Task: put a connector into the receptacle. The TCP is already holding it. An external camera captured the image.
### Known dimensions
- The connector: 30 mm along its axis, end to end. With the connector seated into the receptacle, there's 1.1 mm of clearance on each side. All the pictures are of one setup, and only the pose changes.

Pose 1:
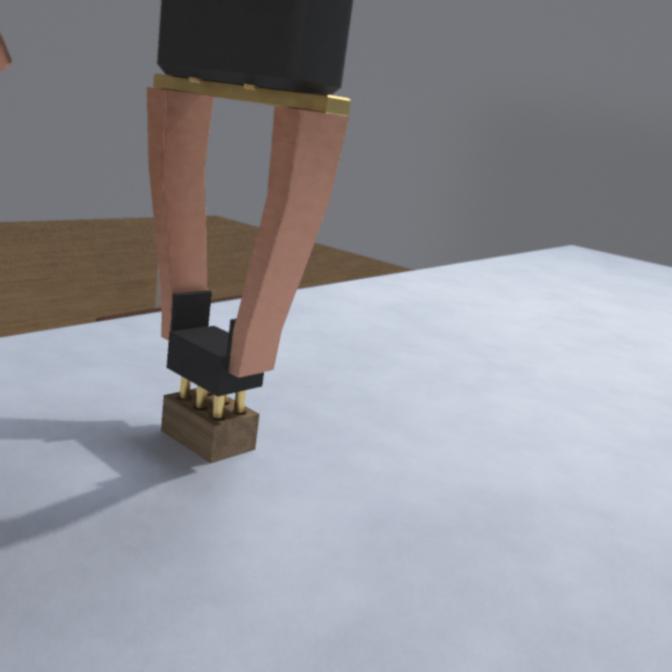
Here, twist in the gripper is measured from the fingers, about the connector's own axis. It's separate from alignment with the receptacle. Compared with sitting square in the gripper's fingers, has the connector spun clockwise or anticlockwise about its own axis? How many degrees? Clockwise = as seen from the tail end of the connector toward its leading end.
0 degrees
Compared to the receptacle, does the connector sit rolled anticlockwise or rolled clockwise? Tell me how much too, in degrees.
0 degrees
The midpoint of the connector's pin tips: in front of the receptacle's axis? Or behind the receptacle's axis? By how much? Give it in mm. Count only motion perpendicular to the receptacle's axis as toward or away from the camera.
0 mm
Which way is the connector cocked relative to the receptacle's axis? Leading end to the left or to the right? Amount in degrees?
0 degrees
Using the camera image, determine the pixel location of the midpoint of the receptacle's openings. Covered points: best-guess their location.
(211, 404)

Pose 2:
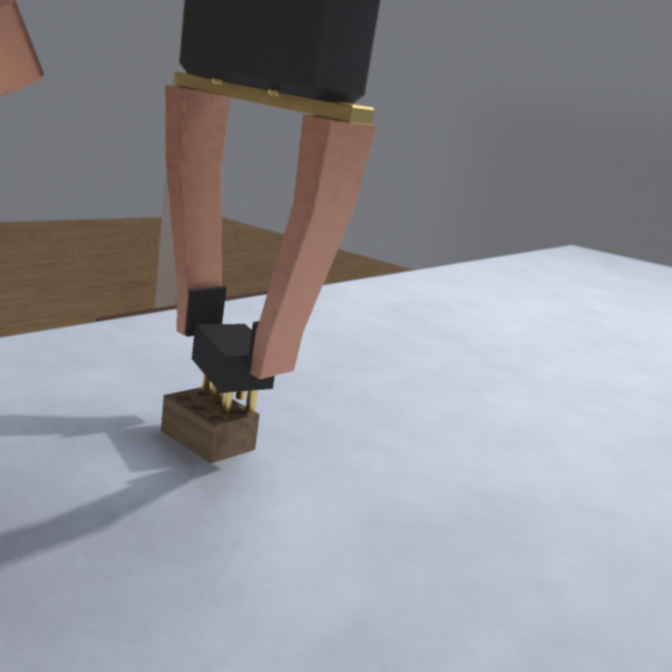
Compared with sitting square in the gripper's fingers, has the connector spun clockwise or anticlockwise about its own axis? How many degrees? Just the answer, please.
17 degrees clockwise
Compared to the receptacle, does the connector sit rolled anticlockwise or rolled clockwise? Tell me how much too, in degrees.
17 degrees clockwise
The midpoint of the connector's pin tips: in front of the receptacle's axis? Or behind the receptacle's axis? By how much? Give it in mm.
6 mm behind
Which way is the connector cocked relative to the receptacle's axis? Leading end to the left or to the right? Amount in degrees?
1 degree left
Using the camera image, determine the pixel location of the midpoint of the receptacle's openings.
(211, 404)

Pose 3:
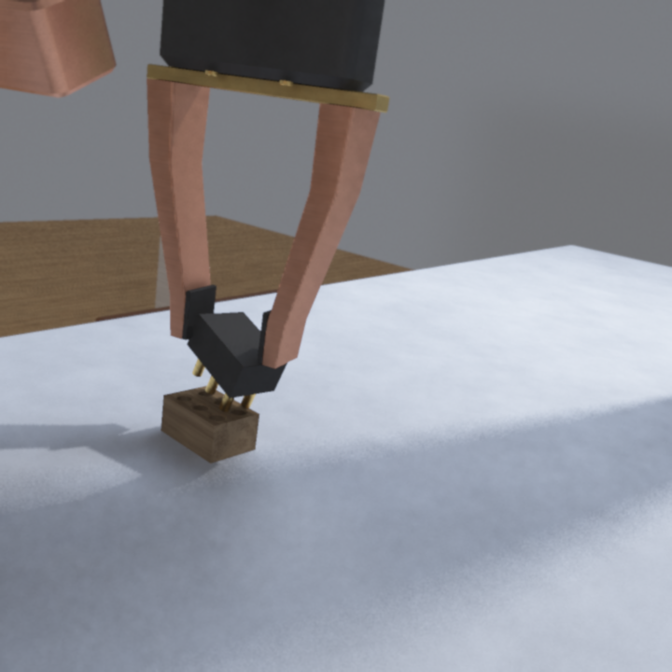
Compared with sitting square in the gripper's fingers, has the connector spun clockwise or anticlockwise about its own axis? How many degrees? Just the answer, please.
21 degrees clockwise
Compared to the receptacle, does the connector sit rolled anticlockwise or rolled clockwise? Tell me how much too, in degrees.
3 degrees clockwise
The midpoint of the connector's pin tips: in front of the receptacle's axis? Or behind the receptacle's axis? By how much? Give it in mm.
6 mm behind
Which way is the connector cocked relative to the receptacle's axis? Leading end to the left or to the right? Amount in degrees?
14 degrees left
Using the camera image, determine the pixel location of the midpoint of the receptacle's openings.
(211, 404)

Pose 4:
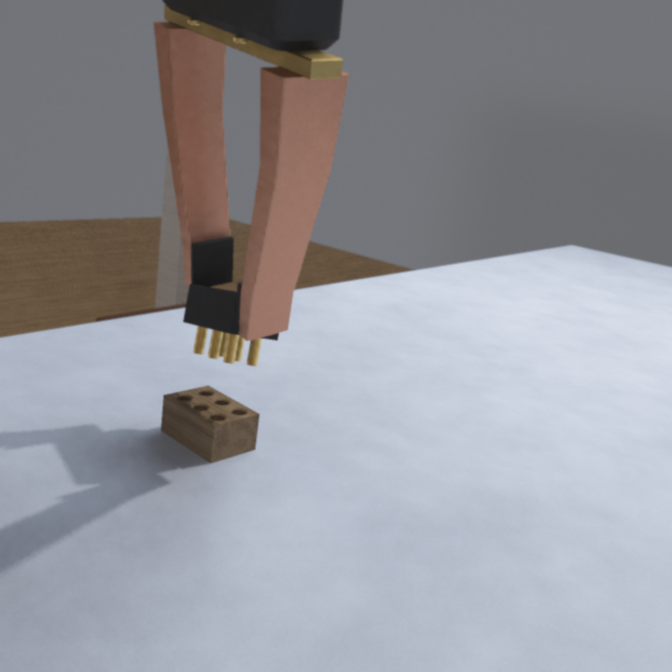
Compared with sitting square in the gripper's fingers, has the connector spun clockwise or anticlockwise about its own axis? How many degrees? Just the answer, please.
1 degree clockwise
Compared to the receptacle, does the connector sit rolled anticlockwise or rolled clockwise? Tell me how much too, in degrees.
7 degrees clockwise
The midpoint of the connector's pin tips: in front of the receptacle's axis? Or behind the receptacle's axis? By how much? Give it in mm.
4 mm in front
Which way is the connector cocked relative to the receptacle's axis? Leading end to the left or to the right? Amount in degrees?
4 degrees left
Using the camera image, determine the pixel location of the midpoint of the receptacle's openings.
(211, 404)

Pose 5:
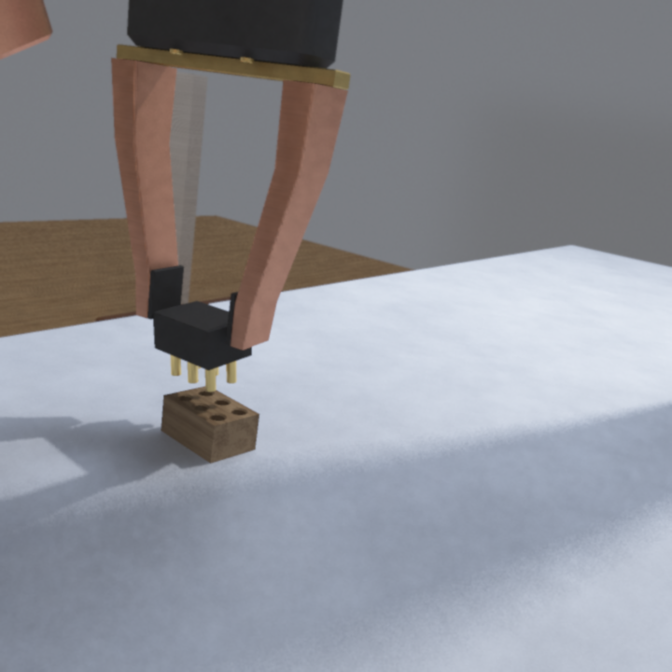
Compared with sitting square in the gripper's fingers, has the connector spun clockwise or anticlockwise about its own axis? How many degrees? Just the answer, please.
12 degrees clockwise
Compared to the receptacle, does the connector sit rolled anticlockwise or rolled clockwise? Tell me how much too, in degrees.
3 degrees anticlockwise
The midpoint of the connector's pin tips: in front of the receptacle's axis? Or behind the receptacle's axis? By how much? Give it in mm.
6 mm behind
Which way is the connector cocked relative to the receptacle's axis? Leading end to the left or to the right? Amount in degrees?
6 degrees right
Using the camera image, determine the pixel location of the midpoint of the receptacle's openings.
(211, 404)

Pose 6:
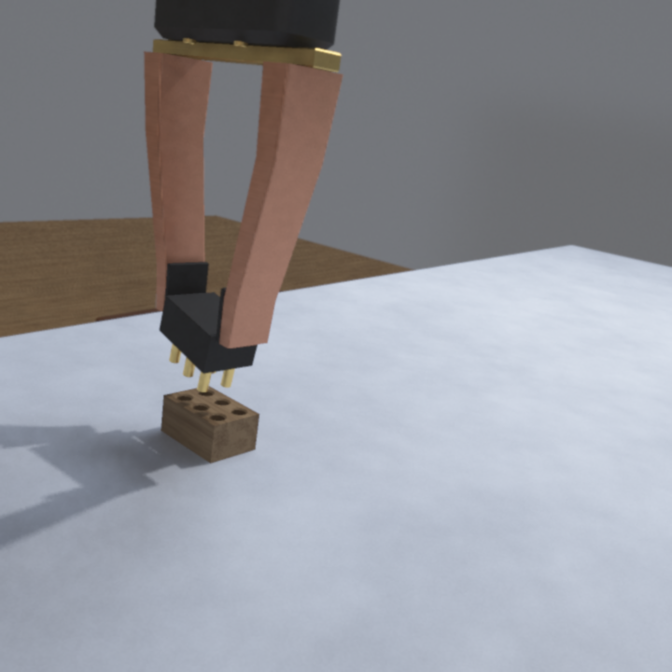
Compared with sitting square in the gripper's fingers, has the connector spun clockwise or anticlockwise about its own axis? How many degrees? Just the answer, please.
0 degrees
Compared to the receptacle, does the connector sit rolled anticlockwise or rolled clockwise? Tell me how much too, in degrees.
4 degrees clockwise
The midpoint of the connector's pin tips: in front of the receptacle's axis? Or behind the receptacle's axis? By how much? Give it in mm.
0 mm
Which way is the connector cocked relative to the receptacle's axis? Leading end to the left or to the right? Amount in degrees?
6 degrees left
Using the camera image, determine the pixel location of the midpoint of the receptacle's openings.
(211, 404)

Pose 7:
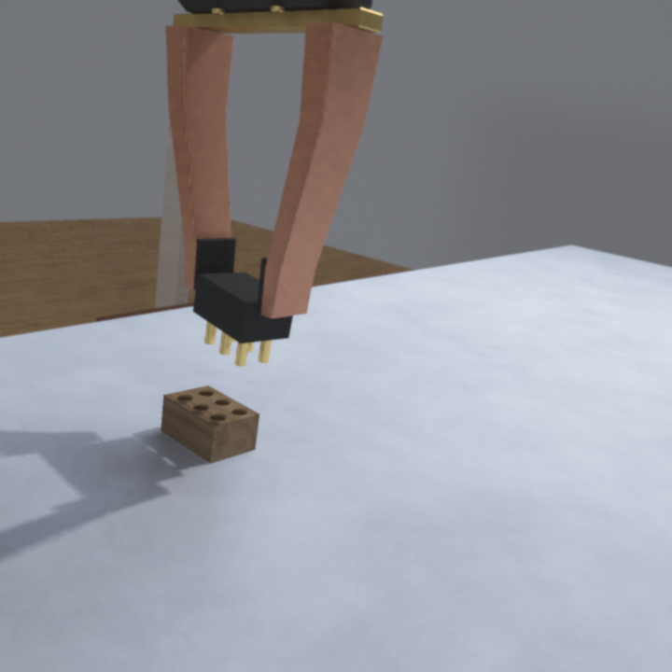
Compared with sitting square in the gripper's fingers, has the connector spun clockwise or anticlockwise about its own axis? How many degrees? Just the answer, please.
5 degrees clockwise
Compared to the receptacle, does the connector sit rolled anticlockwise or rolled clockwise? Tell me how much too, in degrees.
5 degrees clockwise
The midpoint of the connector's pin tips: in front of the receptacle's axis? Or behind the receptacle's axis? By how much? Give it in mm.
4 mm in front
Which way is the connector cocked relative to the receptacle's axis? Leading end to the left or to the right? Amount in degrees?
3 degrees left
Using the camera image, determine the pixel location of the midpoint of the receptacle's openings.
(211, 404)

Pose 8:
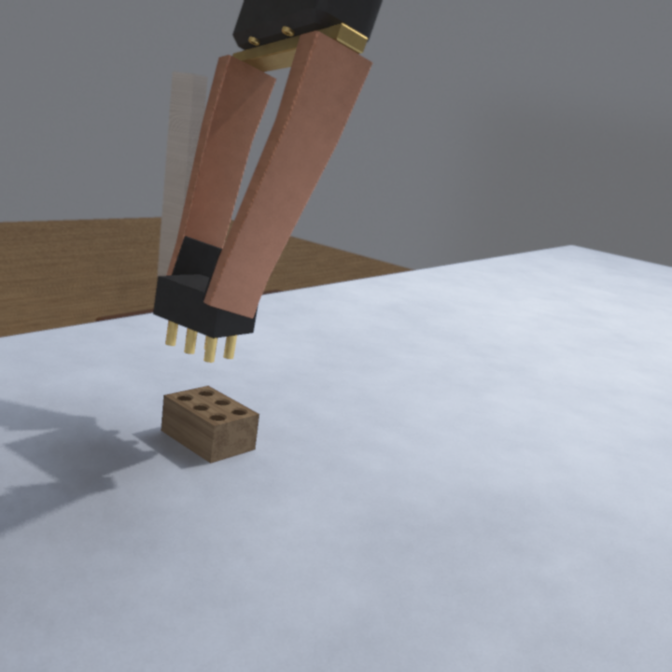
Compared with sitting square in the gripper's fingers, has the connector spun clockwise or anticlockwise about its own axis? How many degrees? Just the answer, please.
26 degrees anticlockwise
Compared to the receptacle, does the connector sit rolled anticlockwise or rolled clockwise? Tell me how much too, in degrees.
7 degrees anticlockwise
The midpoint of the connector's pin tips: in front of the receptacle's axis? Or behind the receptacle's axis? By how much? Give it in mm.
1 mm behind
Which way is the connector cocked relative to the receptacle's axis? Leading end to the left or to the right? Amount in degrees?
3 degrees left
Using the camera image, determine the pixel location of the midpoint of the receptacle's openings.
(211, 404)
